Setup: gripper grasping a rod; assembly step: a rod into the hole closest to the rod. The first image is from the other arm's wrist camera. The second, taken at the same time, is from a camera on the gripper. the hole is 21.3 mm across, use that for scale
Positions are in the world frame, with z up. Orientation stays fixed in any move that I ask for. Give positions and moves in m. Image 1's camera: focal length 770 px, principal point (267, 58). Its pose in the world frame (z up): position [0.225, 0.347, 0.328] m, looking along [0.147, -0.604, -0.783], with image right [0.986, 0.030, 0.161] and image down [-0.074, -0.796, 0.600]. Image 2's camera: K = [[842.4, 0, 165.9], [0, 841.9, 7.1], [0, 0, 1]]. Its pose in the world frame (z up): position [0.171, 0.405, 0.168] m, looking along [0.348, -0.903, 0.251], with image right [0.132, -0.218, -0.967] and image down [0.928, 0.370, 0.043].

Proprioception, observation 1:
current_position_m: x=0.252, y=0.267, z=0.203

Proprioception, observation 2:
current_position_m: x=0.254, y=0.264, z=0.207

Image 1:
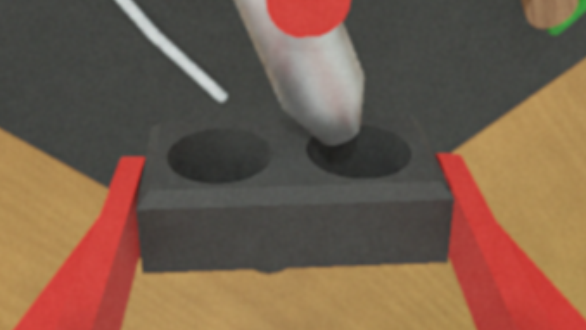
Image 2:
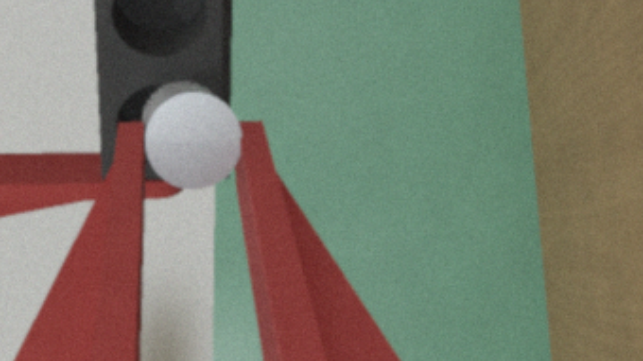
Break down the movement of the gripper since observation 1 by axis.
x=0.002, y=-0.003, z=0.004

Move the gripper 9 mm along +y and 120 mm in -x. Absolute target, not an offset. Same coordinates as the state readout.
x=0.134, y=0.273, z=0.207
